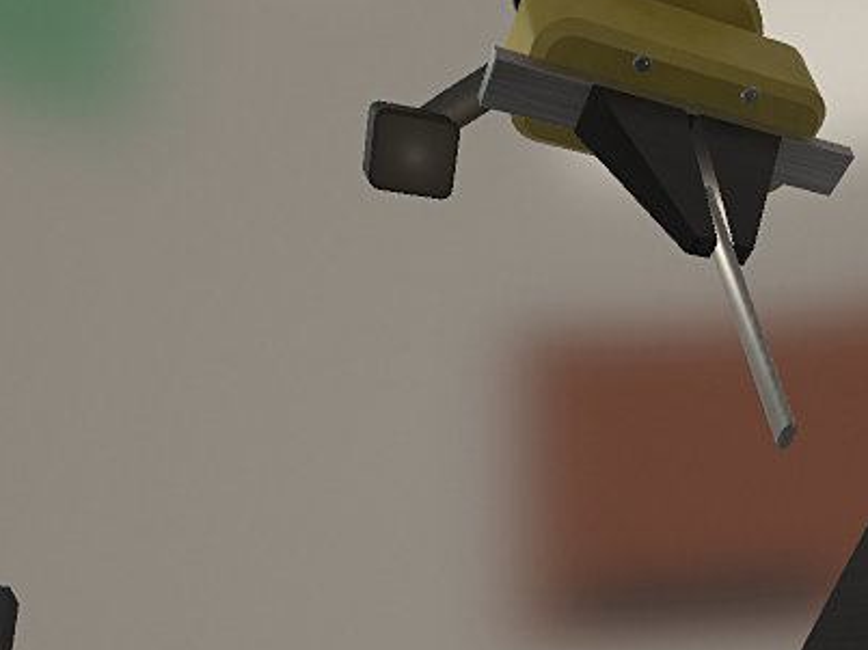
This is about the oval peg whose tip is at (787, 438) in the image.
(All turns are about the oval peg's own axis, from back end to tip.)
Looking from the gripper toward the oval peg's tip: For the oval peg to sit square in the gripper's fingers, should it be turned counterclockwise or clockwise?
Counterclockwise

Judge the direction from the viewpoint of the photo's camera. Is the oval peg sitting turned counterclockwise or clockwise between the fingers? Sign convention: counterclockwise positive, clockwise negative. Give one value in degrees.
13.0

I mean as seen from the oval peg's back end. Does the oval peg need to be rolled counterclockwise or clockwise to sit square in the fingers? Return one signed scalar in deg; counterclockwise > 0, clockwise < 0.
13.0
